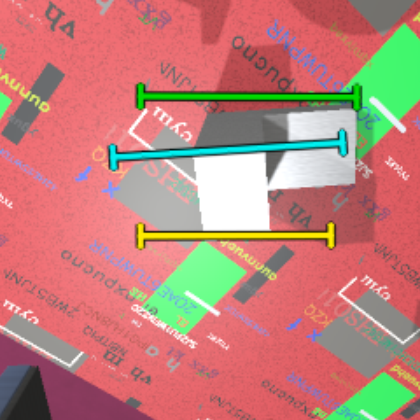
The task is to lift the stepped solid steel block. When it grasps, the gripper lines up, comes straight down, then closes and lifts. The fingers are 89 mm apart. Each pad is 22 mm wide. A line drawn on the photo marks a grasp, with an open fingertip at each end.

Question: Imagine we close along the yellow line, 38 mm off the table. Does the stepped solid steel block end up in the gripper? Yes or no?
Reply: No
